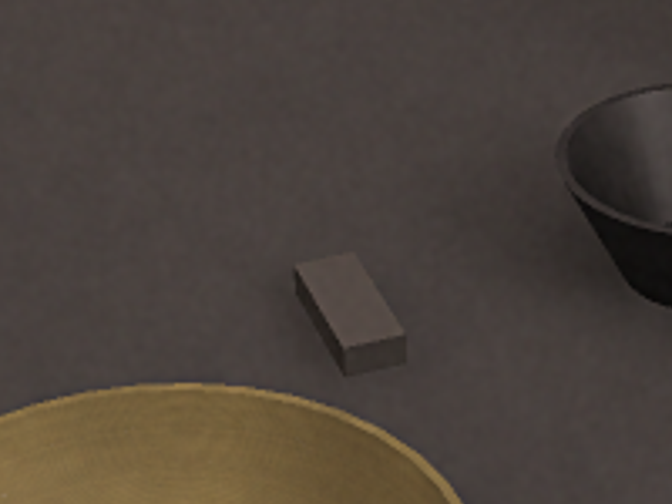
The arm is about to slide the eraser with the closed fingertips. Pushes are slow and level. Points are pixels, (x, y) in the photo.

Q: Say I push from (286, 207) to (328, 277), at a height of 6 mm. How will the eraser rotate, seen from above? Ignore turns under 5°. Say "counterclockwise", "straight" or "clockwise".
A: straight
